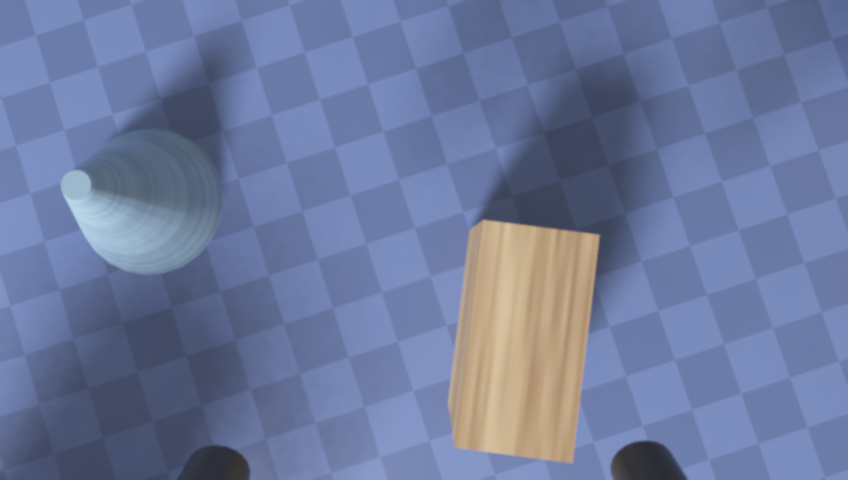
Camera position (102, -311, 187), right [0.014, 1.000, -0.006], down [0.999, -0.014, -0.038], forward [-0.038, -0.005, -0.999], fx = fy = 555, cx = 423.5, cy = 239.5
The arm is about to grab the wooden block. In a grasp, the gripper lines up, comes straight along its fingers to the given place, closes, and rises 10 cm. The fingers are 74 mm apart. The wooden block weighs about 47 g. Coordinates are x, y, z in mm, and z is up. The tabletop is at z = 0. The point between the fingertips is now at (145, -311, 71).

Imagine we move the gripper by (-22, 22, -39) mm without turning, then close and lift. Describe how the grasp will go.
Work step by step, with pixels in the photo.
Open fingertips: (374, 336) and (640, 333)
Their height above the table: 31 mm
Way in: clear.
The fingers overlap it by 17 mm from their tips.
Width at the pads: 30 mm
Once gripped, the pads press on it about 10° from head-on.
Weight: about 47 g
Center of mass: (513, 329)
The pads can hold that.
Answer: It's held firmly, and lifts cleanly.
